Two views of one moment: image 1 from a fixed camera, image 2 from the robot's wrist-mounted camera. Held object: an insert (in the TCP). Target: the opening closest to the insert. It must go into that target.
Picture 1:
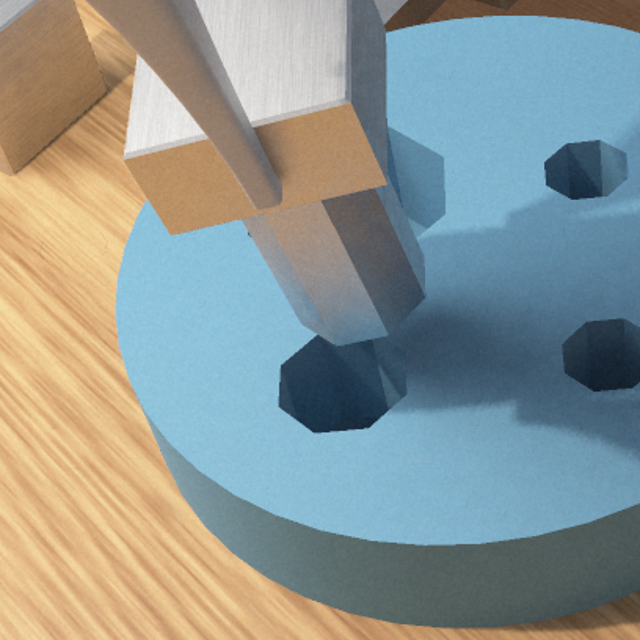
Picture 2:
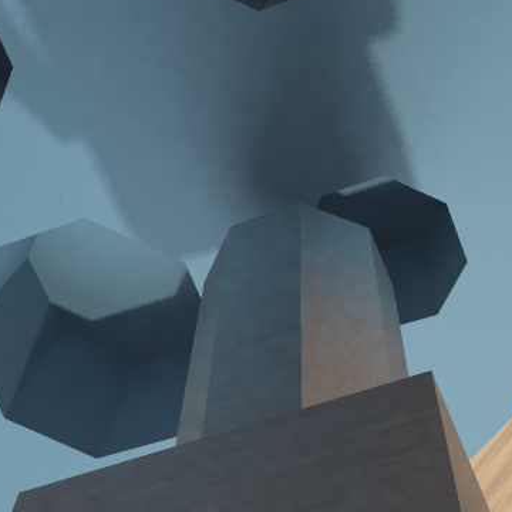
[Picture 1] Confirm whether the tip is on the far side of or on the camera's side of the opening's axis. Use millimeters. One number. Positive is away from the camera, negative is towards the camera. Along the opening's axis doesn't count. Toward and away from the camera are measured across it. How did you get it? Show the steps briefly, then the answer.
Picture 1: tip at (364, 293), opening at (342, 379)
Picture 2: tip at (298, 280), opening at (380, 256)
Let g be the gap along the axis, d the offset away from picture 1's camera, and s the offset to the right in picture 1
s ≈ 12.2 mm
In picture 1 it looks 22.3 mm out along the axis: 0.65 g + 0.76 d - 0.02 s = 22.3
In picture 2 it looks -17.5 mm across the axis (right is positive): -0.87 d - 0.5 s = -17.5
Solving: g = 19.4 mm, d = 13.1 mm
=> +13.1
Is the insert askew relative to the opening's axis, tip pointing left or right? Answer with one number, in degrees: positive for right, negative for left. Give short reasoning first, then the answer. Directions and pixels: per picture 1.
Tip at (364, 293)
50 mm back along its center line: (303, 173)
If it were straight, that would be at (333, 163)
The difference has a component of 32.0 px left
At about 3.83 px/mm, that's 32.0 / 3.83 = 8.4 mm
Its tail end leans asin(8.4 / 50) = 10° that way, so its tip points right
=> +10
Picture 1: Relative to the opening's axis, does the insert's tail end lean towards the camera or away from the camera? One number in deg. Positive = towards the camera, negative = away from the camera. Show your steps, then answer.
If it were straight, the insert would be seen about 44° from end-on
It's seen about 44° from end-on
Its tail end leans 44 - 44 = 0°
=> 0
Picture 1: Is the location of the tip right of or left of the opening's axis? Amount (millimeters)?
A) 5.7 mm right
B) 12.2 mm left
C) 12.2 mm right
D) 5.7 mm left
C
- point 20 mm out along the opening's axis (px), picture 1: (330, 334)
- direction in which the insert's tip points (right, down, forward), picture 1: [0.30, 0.57, 0.76]
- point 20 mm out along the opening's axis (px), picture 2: (381, 299)
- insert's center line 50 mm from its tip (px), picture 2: (298, 478)
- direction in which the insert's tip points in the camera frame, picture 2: [0.00, -0.39, 0.92]
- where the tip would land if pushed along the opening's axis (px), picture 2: (306, 240)
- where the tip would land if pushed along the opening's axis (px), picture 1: (374, 337)
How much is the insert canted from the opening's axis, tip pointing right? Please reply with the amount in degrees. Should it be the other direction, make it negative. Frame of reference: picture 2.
-6
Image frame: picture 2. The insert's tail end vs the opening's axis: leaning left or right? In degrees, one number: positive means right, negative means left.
+6
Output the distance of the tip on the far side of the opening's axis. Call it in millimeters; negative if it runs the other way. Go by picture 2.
-2.2
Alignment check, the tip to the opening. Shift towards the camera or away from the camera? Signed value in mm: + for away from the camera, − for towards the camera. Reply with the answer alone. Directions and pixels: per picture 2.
+2.2
